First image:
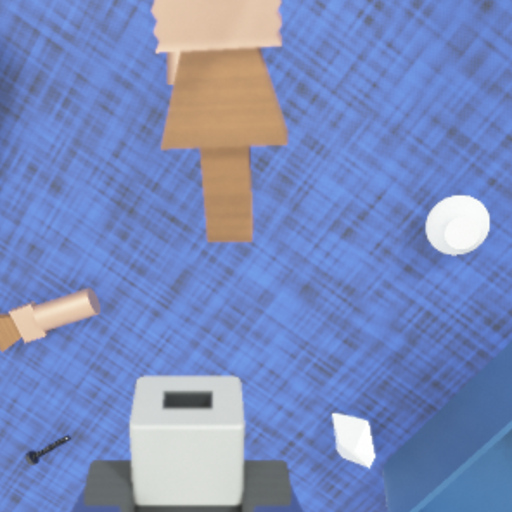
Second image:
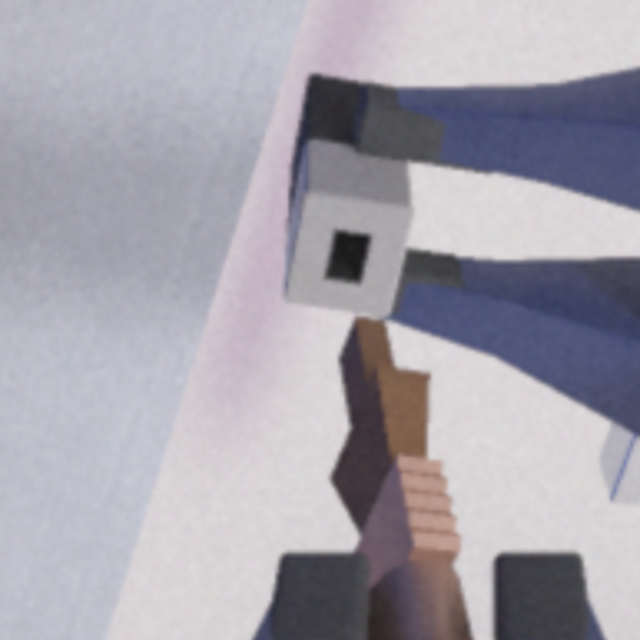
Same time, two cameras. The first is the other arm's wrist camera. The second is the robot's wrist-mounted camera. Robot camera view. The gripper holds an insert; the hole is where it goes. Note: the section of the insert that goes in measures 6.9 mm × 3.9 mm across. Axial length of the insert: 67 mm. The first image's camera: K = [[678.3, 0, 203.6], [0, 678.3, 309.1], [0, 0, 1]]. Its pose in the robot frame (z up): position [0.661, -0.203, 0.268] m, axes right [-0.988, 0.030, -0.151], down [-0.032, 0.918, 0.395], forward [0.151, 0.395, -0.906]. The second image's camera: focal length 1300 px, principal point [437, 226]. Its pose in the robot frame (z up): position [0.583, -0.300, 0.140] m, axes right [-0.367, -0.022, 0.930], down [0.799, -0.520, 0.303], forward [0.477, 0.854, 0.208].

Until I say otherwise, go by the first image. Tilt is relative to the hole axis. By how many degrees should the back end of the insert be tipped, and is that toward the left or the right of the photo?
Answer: 4.2°, toward the right.
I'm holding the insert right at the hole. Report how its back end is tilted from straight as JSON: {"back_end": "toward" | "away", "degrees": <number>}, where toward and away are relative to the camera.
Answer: {"back_end": "toward", "degrees": 6.9}
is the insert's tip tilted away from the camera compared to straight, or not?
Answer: yes
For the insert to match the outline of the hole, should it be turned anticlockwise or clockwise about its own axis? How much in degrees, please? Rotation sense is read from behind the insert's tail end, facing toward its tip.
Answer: anticlockwise, 6.3 degrees
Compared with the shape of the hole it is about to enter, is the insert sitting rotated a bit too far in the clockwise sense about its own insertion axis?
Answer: Yes
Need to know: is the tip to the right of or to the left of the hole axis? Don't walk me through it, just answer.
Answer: right
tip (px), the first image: [230, 236]
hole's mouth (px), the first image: [187, 399]
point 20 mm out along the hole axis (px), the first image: [186, 294]
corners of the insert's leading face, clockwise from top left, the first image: [209, 231], [253, 230], [252, 242], [207, 242]
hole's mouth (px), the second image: [347, 257]
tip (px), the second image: [361, 338]
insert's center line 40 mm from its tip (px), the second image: [412, 606]
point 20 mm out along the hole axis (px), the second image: [349, 337]
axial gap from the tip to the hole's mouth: 30 mm
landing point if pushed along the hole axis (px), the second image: [357, 215]
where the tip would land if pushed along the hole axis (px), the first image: [227, 399]
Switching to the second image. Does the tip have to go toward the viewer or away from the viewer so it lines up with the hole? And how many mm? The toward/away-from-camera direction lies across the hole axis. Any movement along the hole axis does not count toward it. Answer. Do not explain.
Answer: away, 7 mm
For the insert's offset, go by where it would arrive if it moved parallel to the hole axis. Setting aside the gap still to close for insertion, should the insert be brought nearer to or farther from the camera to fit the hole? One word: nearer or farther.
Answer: farther
